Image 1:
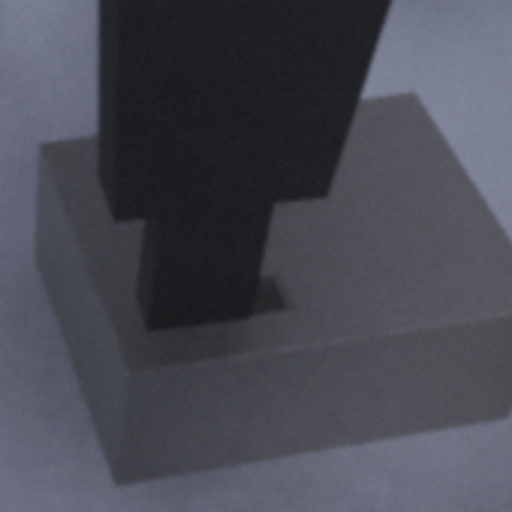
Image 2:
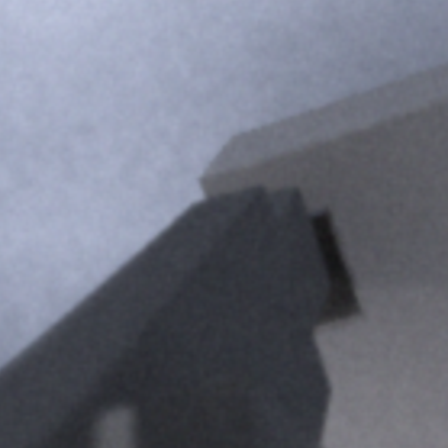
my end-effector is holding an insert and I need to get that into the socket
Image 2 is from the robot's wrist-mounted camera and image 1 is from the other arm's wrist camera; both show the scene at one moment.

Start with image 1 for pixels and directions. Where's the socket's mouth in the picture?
(228, 296)
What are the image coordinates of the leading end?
(192, 309)
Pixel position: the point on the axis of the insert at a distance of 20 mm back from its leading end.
(216, 161)
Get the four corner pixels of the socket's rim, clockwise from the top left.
(167, 286), (272, 270), (289, 305), (182, 322)
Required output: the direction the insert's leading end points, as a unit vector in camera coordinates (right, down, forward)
[-0.01, 0.62, 0.78]
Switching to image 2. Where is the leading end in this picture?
(293, 239)
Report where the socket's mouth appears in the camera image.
(319, 272)
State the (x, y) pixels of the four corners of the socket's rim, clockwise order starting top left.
(276, 229), (324, 214), (362, 315), (314, 329)
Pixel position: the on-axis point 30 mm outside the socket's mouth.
(269, 396)
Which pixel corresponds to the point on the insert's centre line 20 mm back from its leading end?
(258, 311)
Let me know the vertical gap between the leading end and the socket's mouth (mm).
0
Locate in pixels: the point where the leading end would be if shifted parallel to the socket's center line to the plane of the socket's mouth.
(293, 238)
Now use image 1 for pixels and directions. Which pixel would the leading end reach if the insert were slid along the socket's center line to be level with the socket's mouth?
(192, 310)
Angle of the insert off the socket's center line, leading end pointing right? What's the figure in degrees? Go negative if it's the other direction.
0.0
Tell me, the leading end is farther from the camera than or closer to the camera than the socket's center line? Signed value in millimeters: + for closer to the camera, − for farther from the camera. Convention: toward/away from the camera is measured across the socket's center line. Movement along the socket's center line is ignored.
3
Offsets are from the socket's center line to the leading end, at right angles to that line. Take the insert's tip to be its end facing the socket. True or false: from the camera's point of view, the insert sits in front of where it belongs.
True
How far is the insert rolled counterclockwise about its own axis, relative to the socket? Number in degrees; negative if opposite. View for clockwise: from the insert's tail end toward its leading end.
-2.4
